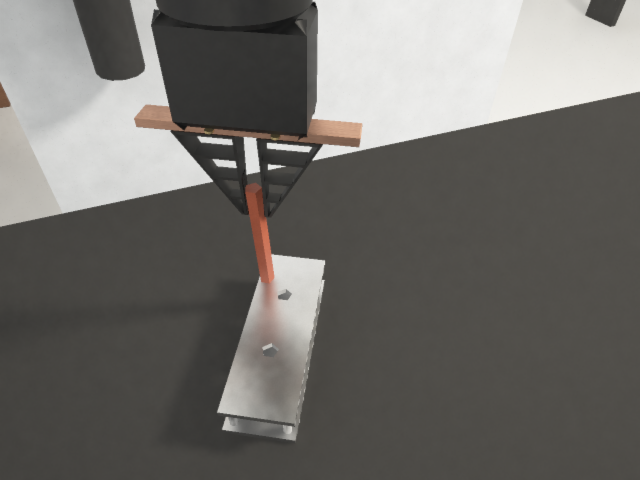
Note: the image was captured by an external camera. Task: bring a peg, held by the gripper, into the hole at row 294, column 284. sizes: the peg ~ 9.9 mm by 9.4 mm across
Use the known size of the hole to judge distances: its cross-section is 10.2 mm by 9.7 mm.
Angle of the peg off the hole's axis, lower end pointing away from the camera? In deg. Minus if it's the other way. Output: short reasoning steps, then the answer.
If it were straight, the peg would be seen about 42° from end-on
It's seen about 42° from end-on
Its back end leans 42 - 42 = 0°
So: 0

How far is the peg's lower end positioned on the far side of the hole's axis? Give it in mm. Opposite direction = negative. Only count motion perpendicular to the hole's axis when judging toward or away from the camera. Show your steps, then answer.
Lower end at [267, 278], hole at [284, 294]
Gap along the axis ≈ 0.3 mm
Pushed straight in, it lands at [267, 278]
Its miss has a component of 17.5 px farther from the camera
Scale that way ≈ 1.11 px/mm
Offset = 17.5 / 1.11 = 15.8 mm
So: 15.8

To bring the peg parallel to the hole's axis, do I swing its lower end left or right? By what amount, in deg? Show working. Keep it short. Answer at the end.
Lower end at [267, 278]
50 mm back along its center line: [258, 225]
If it were straight, that would be at [262, 224]
The difference has a component of 3.6 px left
At about 1.62 px/mm, that's 3.6 / 1.62 = 2.2 mm
Its back end leans asin(2.2 / 50) = 3° that way, so its lower end points right
So: 3 degrees left
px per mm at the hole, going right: 1.5
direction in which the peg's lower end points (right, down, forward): [0.03, 0.72, 0.70]
